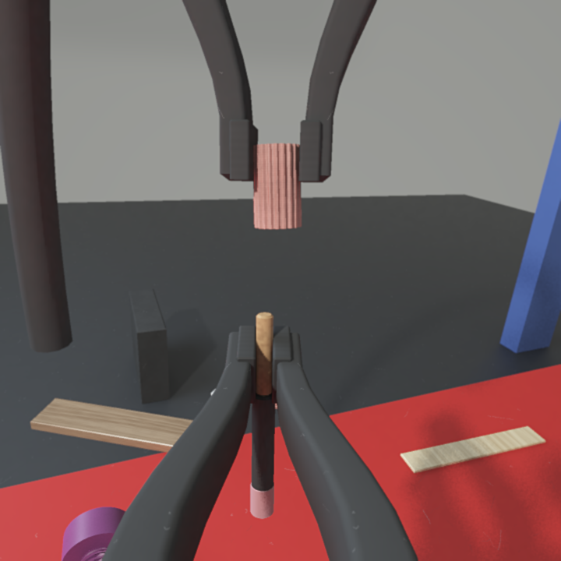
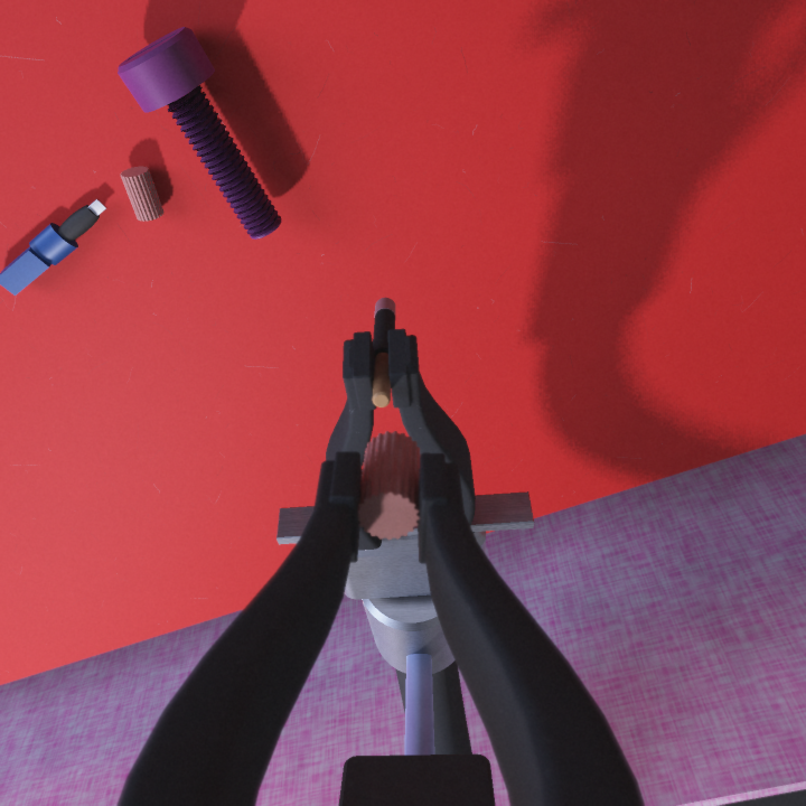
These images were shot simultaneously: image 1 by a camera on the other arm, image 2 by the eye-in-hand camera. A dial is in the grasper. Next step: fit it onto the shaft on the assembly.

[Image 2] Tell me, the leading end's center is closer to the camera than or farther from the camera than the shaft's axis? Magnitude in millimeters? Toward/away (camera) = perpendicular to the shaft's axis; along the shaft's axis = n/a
closer, 1 mm
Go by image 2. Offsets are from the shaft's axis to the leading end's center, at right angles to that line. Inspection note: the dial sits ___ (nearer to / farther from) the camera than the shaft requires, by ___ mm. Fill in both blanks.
Nearer to, 1 mm
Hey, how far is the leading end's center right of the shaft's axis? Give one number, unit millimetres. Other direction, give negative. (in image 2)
4
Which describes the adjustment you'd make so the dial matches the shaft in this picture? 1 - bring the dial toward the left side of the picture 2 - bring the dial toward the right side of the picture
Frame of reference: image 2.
1
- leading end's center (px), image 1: (278, 226)
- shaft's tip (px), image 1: (264, 314)
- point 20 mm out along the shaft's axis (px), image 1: (265, 252)
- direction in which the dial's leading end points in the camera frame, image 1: [0.02, 0.98, 0.21]
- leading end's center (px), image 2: (392, 453)
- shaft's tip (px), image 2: (381, 400)
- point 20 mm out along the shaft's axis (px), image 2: (379, 438)
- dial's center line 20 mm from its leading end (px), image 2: (388, 505)
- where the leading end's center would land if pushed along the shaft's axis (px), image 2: (393, 398)
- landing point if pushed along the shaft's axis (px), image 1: (276, 314)
